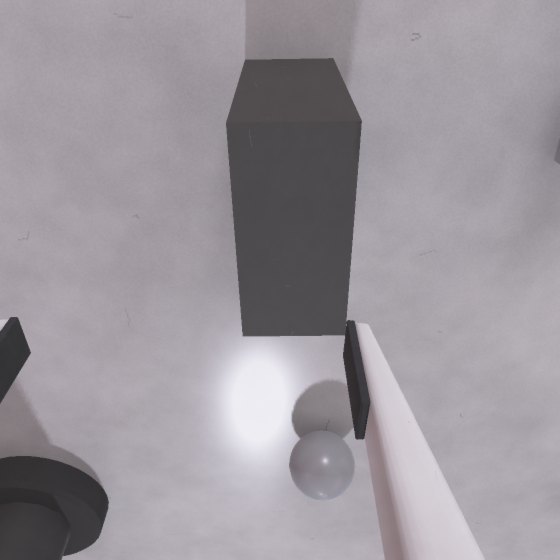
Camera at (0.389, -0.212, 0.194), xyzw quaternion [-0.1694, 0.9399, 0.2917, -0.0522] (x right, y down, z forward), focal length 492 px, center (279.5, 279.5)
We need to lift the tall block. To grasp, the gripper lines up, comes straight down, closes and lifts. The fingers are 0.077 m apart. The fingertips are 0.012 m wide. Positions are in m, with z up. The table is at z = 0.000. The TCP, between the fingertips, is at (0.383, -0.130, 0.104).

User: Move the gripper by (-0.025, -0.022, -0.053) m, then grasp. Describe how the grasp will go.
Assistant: It's held firmly, and lifts cleanly.

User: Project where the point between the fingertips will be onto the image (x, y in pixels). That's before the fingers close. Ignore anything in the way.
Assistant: (307, 197)

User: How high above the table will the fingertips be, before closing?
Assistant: 0.051 m
